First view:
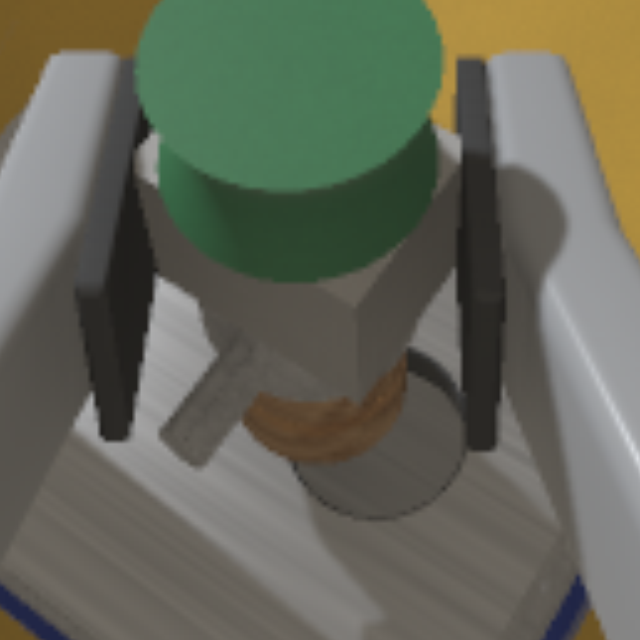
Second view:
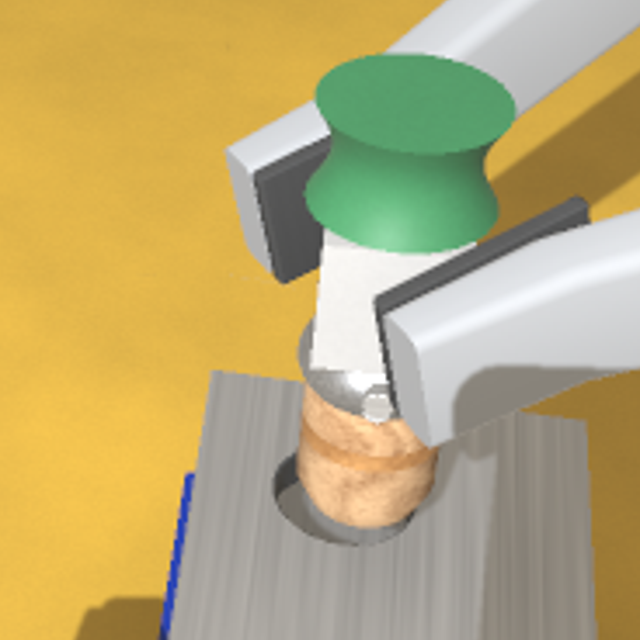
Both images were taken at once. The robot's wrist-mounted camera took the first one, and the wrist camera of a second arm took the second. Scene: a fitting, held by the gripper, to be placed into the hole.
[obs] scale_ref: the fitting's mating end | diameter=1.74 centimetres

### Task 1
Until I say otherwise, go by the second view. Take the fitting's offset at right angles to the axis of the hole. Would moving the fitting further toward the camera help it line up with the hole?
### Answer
No
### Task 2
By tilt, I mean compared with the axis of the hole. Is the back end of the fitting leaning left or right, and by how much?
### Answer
Left, 3°
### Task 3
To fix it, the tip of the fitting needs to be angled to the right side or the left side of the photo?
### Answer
It needs to be angled to the left side.
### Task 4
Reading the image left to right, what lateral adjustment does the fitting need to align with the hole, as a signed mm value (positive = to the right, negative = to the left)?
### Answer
-2.2 mm
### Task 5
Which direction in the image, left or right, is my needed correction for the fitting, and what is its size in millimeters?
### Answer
Left, 2.2 mm
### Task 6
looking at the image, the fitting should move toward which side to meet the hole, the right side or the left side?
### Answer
the left side
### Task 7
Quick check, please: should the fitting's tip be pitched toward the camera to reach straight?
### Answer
No
